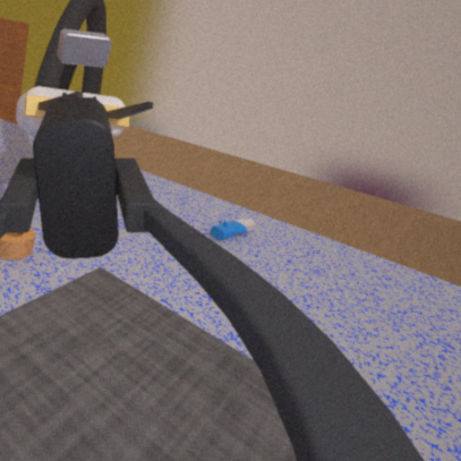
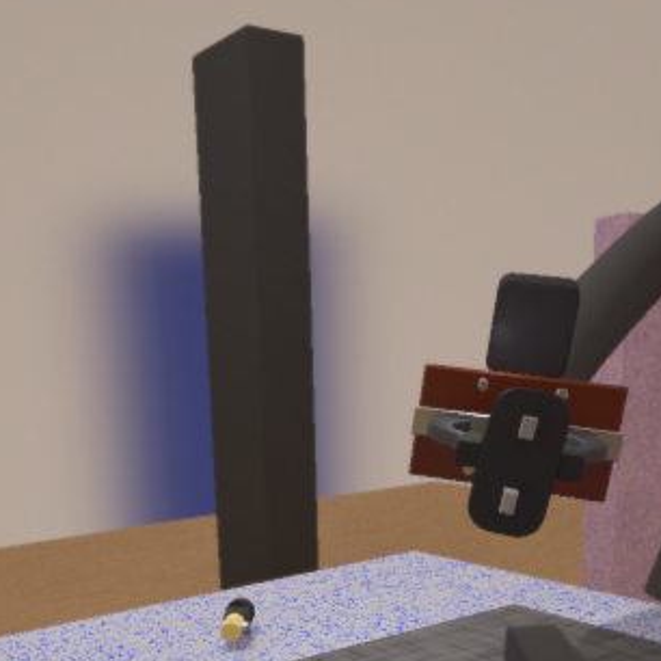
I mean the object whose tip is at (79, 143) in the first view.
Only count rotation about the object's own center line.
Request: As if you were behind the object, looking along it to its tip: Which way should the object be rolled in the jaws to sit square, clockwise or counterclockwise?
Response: clockwise
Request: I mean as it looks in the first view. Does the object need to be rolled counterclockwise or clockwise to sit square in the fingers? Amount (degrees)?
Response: 4° clockwise
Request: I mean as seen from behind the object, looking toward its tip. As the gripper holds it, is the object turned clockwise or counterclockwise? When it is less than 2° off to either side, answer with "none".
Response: counterclockwise
